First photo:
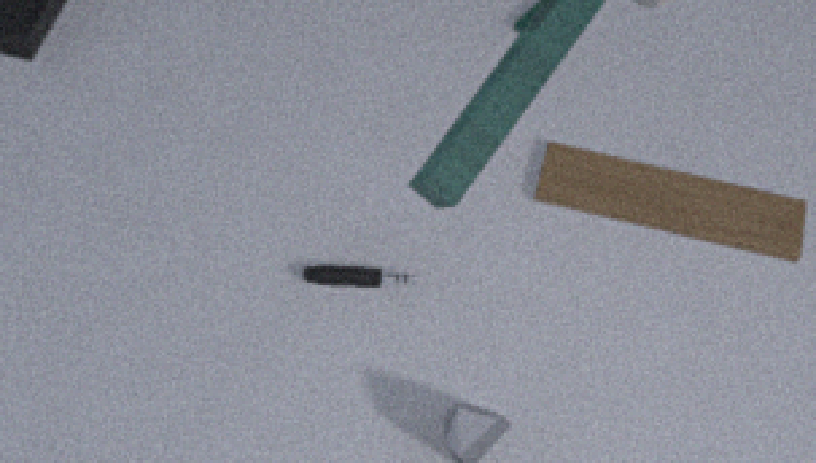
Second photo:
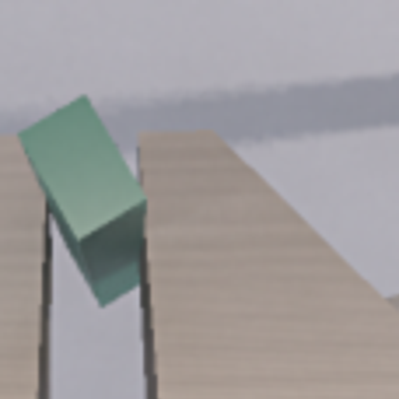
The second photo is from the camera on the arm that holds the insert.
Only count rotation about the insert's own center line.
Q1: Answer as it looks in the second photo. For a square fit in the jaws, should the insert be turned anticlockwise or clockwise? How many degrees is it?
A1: Clockwise, 29°
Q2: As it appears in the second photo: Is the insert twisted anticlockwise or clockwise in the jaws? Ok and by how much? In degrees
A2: Anticlockwise, 29°
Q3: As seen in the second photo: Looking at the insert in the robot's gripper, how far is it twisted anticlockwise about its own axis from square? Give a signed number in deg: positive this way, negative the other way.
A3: 29
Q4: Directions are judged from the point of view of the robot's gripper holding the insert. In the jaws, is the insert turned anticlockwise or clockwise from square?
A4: Anticlockwise
